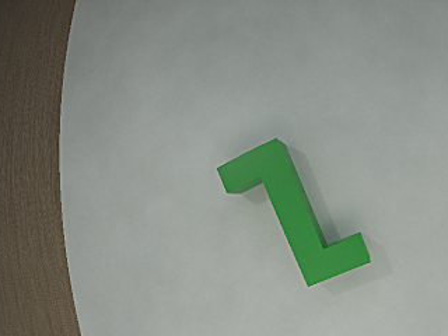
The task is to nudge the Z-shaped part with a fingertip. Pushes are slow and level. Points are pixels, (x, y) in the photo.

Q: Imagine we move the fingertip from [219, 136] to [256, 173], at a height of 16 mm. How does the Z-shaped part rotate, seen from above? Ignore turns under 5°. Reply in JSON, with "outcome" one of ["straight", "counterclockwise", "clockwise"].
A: {"outcome": "straight"}
